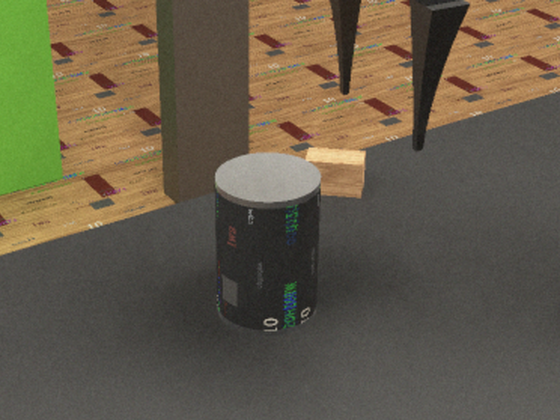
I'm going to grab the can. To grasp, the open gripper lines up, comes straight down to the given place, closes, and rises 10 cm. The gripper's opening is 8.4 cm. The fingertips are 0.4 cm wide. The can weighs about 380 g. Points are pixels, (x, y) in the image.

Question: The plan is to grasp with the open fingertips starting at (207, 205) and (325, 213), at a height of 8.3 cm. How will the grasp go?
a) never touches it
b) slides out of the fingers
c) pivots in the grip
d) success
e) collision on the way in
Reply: d
